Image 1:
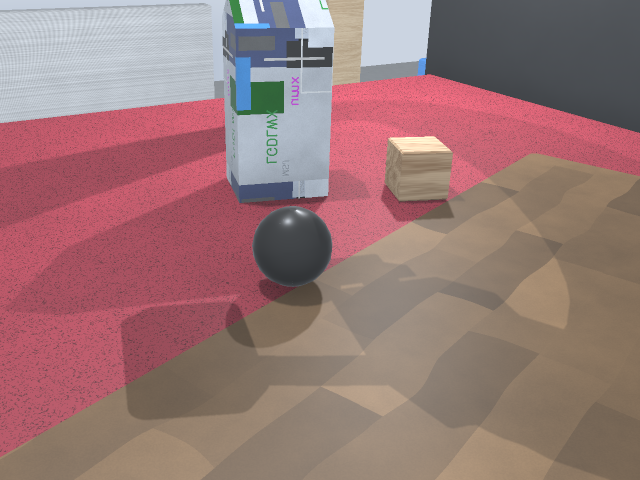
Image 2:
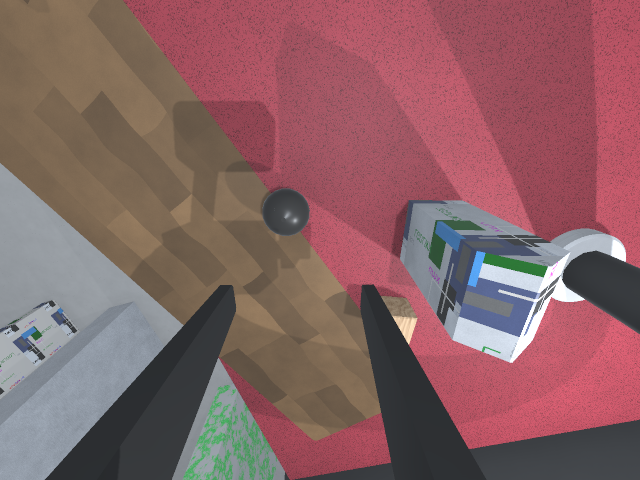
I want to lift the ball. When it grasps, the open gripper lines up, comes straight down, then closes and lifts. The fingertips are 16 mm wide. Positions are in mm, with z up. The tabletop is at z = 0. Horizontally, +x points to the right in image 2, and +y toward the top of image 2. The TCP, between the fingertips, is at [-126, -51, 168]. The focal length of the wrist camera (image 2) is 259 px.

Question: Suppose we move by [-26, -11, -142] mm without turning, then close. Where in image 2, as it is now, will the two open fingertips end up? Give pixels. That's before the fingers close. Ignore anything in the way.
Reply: [251, 224] and [313, 224]

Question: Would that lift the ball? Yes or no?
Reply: Yes

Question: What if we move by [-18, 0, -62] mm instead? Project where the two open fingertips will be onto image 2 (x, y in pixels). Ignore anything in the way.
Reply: [235, 246] and [323, 246]

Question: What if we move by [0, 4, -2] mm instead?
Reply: [235, 288] and [360, 287]

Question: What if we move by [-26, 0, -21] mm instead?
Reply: [199, 275] and [310, 275]

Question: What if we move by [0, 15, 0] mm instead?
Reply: [230, 270] and [362, 269]

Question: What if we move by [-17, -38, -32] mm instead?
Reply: [230, 316] and [325, 316]

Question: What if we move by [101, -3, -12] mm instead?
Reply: [422, 288] and [537, 287]

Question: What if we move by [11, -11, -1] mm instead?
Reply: [258, 313] and [379, 313]

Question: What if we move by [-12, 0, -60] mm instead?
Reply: [242, 247] and [331, 247]
